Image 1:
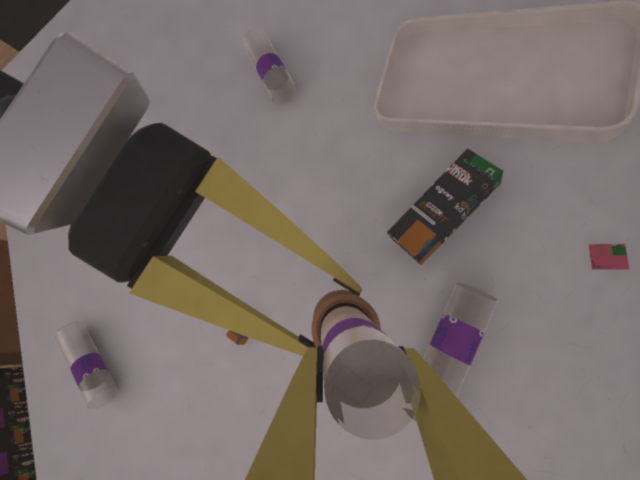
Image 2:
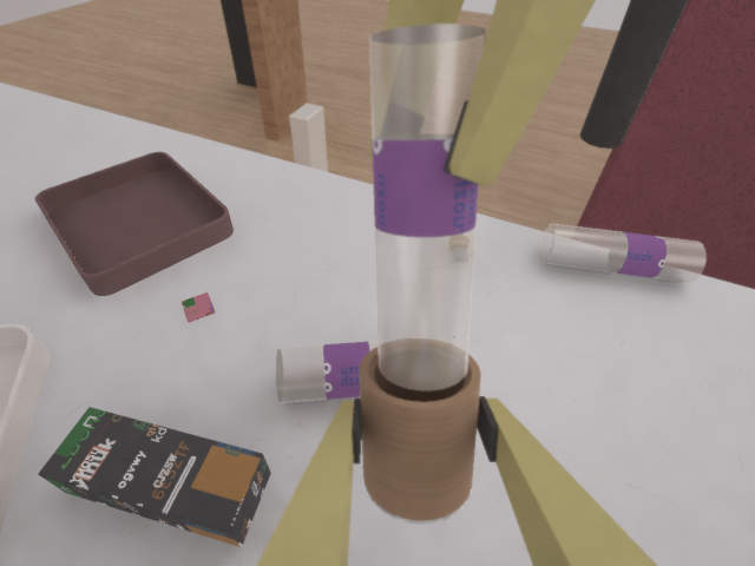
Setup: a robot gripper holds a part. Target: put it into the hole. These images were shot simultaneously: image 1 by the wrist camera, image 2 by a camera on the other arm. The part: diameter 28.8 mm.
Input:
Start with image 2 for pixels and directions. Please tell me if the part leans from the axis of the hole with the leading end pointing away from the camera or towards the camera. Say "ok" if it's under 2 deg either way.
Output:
ok
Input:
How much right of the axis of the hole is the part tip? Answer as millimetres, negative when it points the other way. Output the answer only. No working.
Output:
1
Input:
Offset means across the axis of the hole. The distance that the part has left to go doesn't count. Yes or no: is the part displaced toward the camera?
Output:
No
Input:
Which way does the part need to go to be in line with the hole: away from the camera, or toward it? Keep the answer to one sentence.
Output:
It needs to go toward the camera.
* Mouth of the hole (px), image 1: (346, 329)
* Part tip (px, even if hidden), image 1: (346, 332)
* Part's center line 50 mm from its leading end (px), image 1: (355, 352)
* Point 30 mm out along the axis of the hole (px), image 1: (350, 339)
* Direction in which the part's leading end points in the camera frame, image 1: [0.01, 0.11, 0.99]
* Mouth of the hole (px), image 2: (419, 368)
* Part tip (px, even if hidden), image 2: (422, 366)
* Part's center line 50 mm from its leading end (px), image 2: (424, 217)
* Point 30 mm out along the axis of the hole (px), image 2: (420, 284)
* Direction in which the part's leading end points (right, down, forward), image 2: [0.03, 0.94, 0.35]
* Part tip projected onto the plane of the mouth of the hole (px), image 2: (422, 367)
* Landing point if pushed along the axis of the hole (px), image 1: (346, 332)
